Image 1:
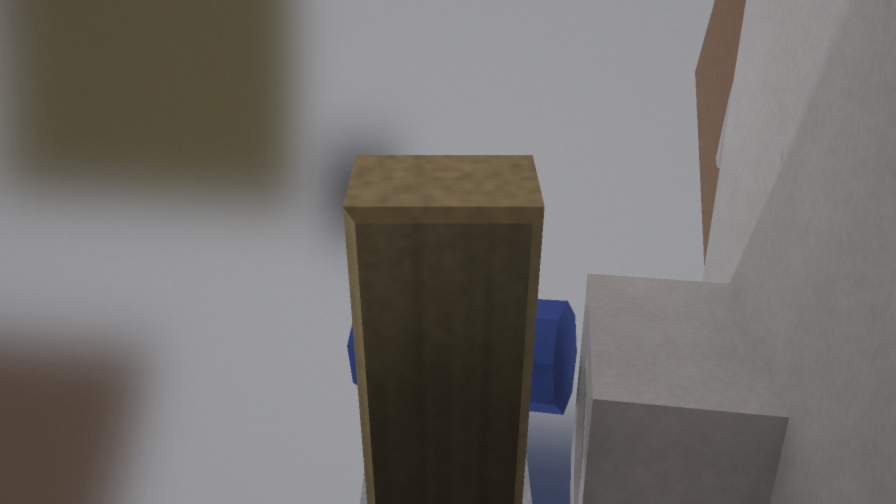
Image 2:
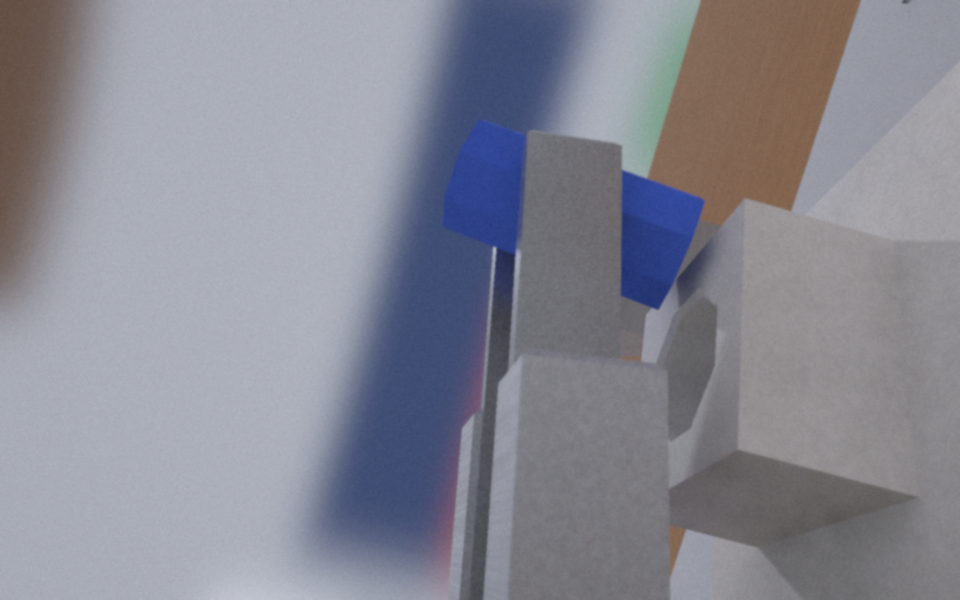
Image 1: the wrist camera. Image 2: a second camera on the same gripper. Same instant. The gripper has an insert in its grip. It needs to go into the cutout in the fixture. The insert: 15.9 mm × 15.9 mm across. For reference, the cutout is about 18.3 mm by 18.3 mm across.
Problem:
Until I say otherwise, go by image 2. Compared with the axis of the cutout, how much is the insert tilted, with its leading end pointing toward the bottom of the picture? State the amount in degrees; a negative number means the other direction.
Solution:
6

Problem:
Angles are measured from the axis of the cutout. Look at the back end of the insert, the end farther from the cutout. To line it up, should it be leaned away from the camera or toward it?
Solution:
Toward it

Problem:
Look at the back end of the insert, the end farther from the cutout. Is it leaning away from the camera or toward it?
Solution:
Away

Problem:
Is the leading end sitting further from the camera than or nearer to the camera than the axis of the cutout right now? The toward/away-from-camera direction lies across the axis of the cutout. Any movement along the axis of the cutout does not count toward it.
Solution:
Further

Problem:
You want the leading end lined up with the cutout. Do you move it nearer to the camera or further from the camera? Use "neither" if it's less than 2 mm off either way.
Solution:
Nearer
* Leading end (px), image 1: (565, 357)
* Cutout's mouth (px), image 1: (579, 434)
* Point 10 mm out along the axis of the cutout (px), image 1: (504, 426)
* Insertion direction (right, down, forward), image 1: [0.99, 0.07, -0.14]
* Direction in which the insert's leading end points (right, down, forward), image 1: [0.93, 0.03, -0.36]
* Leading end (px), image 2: (680, 253)
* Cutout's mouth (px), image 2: (681, 366)
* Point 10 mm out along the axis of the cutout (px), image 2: (608, 346)
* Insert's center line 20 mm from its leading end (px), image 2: (546, 203)
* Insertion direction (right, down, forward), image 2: [0.96, 0.26, 0.05]
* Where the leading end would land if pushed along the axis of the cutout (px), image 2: (694, 257)
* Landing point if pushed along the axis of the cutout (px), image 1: (579, 359)
